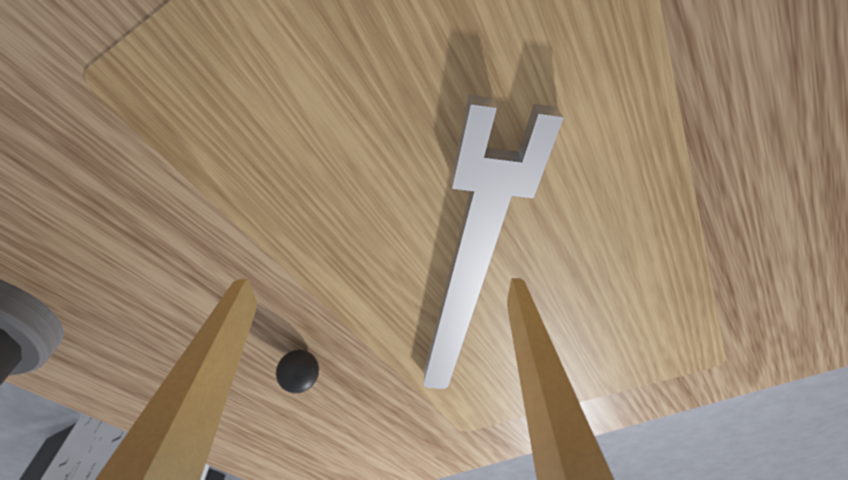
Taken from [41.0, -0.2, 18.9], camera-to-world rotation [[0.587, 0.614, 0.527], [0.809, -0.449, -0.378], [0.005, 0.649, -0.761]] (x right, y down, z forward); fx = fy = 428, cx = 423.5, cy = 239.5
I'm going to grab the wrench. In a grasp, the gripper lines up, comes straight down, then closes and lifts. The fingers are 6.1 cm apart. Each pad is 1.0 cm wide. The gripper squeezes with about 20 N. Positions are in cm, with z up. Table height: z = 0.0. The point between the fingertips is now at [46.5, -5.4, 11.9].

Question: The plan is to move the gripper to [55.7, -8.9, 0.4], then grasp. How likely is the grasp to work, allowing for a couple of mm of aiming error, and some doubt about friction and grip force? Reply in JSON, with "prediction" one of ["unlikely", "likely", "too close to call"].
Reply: {"prediction": "likely"}

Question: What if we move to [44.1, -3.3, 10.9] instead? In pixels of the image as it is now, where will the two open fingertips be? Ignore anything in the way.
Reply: [240, 146] and [536, 145]

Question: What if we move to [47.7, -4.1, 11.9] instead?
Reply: [327, 294] and [581, 293]

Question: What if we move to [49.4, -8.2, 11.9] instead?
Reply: [268, 381] and [473, 380]

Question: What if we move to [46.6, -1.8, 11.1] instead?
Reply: [376, 199] and [652, 198]
